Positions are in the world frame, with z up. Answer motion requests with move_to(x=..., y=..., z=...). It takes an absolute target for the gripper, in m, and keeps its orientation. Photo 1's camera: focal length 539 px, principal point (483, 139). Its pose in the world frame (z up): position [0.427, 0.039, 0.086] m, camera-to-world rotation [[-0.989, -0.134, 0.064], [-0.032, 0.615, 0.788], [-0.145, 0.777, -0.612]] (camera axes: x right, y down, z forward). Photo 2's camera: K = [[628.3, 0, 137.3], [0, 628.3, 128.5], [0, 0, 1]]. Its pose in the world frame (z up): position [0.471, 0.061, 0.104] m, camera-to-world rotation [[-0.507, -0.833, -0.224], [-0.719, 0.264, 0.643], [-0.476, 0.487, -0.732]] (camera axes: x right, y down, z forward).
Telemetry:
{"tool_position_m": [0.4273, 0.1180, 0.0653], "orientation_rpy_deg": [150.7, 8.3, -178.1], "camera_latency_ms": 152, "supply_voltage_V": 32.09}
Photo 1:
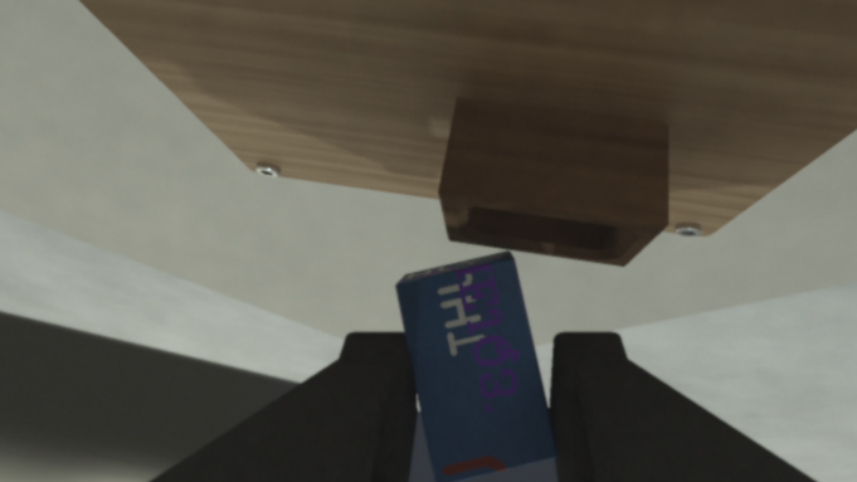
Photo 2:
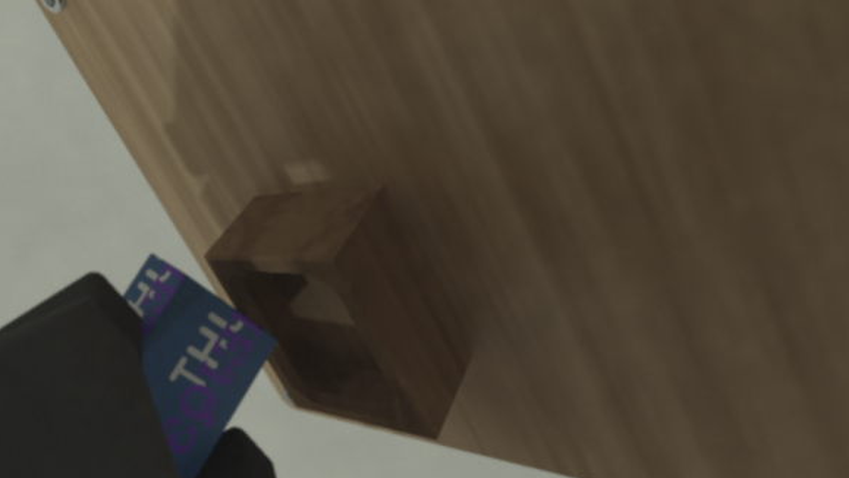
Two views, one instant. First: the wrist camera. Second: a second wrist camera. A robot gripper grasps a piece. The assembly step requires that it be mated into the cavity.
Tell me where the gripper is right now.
[0.4273, 0.1180, 0.0653]
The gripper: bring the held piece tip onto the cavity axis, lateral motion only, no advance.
move_to(x=0.4162, y=0.1122, z=0.0666)
